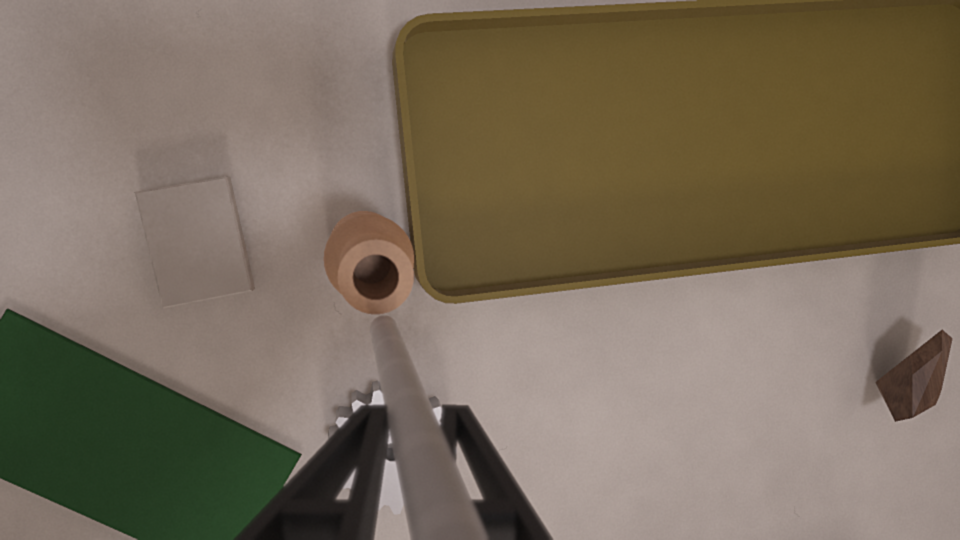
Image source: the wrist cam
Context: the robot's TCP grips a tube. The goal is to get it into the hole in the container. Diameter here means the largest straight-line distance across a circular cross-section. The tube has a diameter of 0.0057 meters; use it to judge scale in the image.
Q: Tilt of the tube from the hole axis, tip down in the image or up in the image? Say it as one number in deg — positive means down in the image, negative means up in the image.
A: 0
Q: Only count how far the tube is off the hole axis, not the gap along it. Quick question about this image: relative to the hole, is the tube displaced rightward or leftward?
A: It's displaced rightward.
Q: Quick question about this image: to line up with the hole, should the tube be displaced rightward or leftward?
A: It should be displaced leftward.
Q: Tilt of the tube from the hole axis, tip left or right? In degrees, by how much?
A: 0 deg
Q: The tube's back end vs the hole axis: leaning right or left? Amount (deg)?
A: 0 deg
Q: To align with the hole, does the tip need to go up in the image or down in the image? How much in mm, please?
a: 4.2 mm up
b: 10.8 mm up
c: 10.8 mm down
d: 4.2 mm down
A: b
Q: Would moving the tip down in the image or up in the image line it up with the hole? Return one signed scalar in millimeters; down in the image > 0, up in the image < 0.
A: -10.8
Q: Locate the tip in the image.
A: [383, 328]
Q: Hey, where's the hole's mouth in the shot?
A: [376, 277]
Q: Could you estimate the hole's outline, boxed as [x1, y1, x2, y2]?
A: [352, 254, 399, 300]
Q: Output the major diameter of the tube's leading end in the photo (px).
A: 28
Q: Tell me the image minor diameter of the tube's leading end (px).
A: 27
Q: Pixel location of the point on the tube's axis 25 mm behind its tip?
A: [391, 354]
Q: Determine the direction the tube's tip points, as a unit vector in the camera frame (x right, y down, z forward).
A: [-0.18, -0.10, 0.98]
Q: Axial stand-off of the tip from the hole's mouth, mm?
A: Hard to tell from nearly end-on: probably 0 to 3 mm. A side view would help.
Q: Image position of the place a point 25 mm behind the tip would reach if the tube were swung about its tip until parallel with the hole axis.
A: [390, 354]
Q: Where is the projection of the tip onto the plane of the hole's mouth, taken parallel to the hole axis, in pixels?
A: [383, 328]
